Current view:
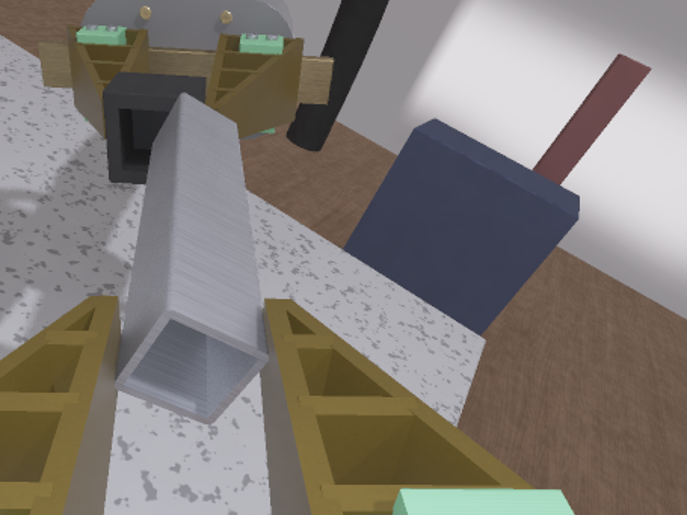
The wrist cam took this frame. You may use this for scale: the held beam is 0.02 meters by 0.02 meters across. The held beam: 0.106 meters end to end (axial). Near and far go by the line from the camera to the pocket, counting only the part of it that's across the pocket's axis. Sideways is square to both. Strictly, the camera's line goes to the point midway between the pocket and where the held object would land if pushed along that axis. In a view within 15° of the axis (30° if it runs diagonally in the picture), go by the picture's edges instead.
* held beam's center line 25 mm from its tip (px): (193,170)
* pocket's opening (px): (151,142)
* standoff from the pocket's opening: 6 mm
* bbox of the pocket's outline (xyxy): [118, 108, 183, 174]
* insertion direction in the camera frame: [0.09, -0.60, 0.80]
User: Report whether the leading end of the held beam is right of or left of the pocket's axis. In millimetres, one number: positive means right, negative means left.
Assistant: 12
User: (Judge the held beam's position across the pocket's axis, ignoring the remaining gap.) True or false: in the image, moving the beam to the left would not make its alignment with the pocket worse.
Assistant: True
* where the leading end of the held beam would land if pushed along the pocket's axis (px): (196,129)
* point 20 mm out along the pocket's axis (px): (140,166)
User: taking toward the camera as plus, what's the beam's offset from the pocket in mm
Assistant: +10 mm
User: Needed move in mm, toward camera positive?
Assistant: -10 mm
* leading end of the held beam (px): (194,136)
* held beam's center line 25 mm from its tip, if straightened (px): (184,167)
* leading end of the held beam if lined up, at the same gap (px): (148,149)
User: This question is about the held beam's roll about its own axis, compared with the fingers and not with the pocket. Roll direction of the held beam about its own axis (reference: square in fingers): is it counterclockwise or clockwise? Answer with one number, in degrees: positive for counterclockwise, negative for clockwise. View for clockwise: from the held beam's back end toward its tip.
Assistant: -29
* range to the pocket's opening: 20.1 cm
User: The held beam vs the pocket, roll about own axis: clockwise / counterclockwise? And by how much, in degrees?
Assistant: 29° clockwise
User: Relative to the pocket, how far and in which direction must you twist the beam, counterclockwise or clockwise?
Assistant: Twist it 29° counterclockwise.
